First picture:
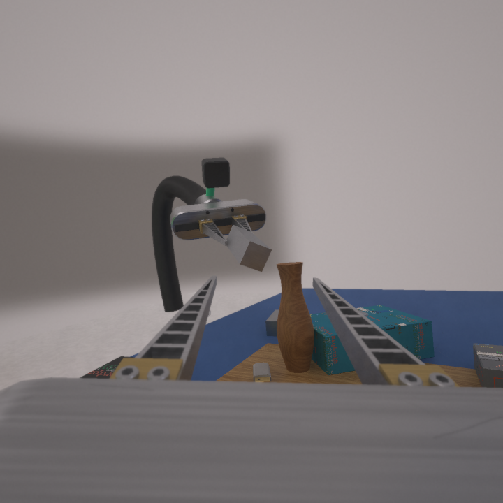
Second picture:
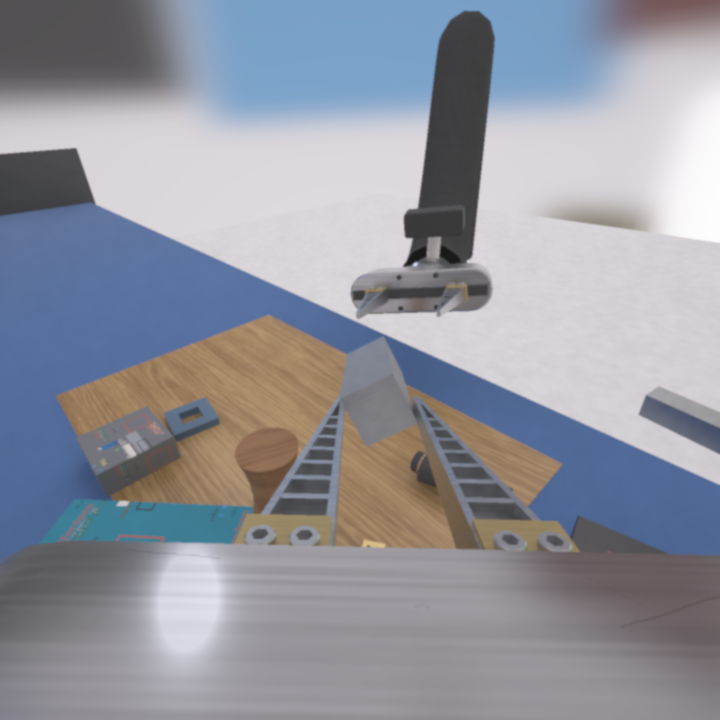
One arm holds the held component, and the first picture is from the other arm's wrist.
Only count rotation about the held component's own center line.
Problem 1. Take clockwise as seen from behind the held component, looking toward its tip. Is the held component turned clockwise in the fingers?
no
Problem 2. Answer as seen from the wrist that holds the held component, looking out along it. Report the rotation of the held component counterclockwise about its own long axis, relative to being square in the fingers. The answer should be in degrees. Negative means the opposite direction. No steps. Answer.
28.5
